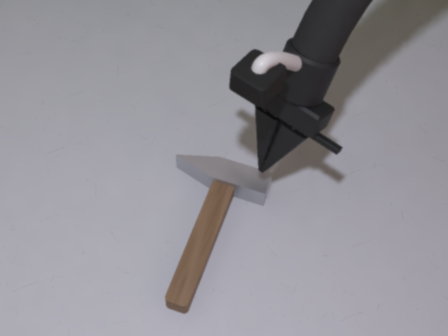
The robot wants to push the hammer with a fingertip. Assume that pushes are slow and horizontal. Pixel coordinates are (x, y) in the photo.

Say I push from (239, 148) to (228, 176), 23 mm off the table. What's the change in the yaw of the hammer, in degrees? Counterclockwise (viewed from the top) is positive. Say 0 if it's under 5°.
0
